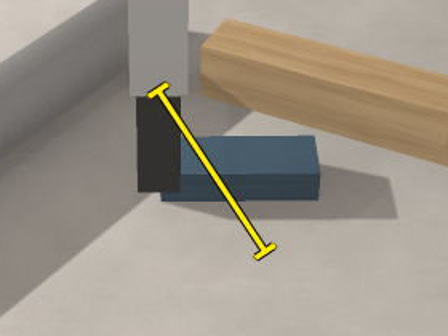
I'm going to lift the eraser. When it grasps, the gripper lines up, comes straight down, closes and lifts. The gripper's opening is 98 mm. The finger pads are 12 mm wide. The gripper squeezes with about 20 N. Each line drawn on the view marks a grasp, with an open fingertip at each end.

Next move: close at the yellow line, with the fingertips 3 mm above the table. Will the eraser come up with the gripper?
Yes
